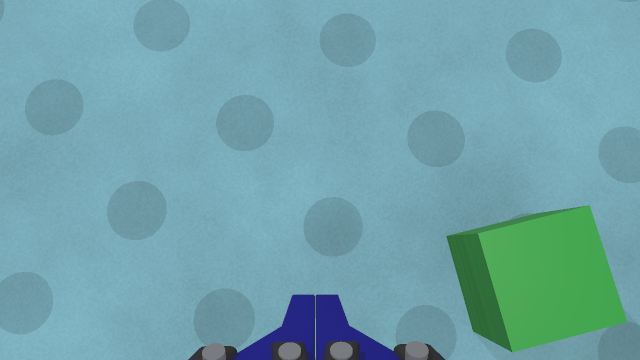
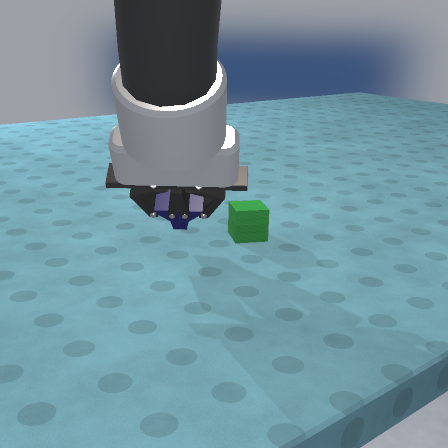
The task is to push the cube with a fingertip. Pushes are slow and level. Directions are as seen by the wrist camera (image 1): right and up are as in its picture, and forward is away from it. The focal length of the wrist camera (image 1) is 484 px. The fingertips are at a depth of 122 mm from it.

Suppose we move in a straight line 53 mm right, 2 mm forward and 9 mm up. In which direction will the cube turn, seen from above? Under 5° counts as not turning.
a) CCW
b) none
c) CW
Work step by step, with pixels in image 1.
The push goes from (315, 331) to (522, 294).
In image 1, it goes mostly right.
The center of mass is at (526, 273). Projected to the push's height, it's at (535, 275).
The push's line passes below the center of mass.
Pushing right, below the center of mass, turns it counterclockwise.
Answer: a
